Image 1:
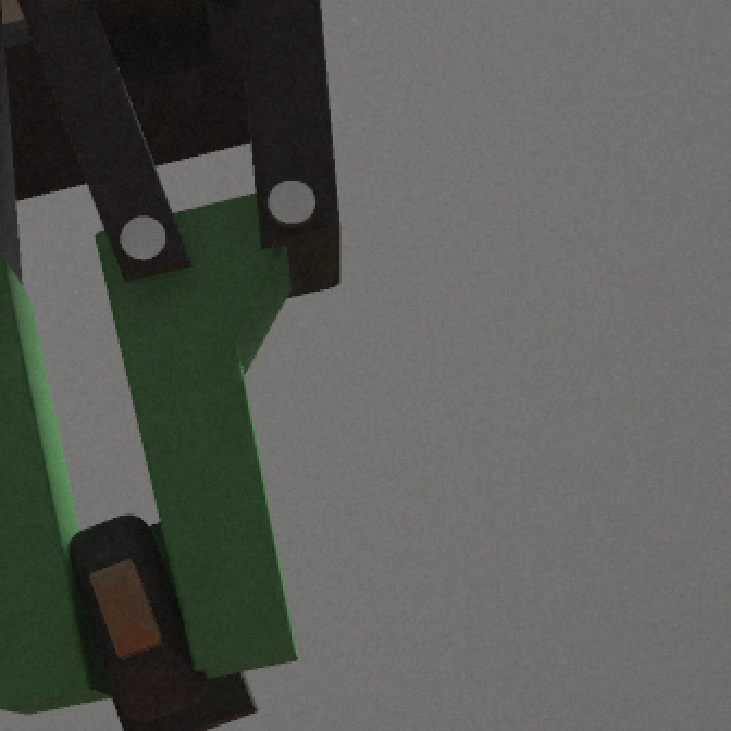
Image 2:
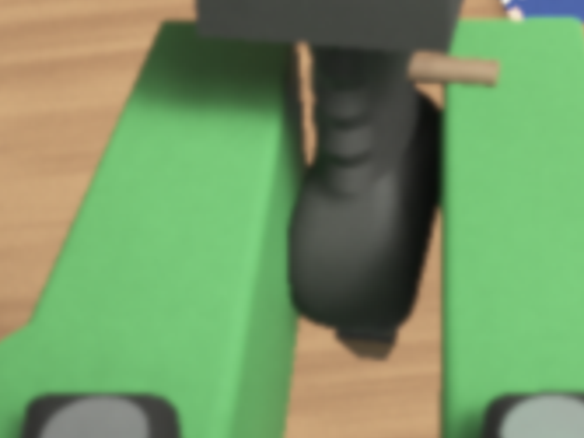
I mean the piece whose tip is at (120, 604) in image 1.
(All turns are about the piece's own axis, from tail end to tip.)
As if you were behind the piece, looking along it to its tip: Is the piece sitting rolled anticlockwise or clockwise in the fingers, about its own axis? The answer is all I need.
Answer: Clockwise
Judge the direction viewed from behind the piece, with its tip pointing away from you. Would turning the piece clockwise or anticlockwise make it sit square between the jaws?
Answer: Anticlockwise
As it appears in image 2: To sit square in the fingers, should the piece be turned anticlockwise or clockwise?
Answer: Anticlockwise
